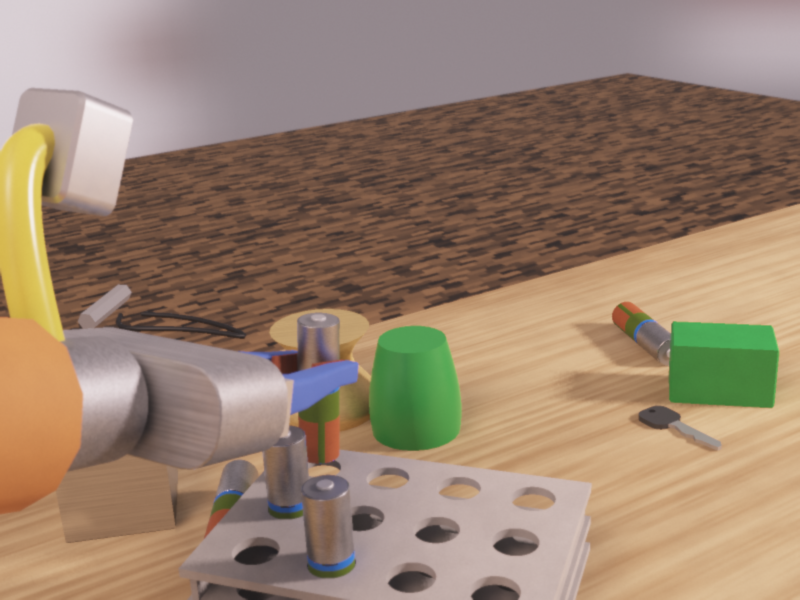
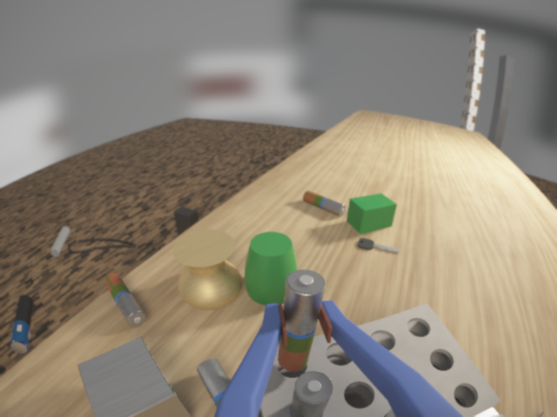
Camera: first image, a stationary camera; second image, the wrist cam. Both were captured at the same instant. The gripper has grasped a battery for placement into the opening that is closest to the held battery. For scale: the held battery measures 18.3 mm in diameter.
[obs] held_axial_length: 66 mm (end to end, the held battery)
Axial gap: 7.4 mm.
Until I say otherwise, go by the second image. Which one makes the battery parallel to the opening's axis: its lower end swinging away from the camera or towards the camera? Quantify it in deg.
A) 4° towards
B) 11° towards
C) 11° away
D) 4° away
D
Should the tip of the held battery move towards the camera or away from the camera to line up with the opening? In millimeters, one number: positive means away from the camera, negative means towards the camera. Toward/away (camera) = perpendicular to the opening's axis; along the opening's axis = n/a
0
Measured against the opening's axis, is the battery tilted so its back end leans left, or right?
Right
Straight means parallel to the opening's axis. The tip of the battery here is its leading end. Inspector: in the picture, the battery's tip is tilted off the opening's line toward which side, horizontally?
Left
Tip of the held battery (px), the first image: (319, 454)
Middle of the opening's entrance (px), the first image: (320, 468)
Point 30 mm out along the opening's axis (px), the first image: (315, 409)
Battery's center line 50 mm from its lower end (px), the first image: (318, 351)
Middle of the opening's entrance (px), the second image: (292, 365)
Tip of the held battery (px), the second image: (292, 359)
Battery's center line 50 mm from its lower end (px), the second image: (302, 304)
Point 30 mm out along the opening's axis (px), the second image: (294, 339)
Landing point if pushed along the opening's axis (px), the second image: (292, 365)
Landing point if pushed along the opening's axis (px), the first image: (320, 468)
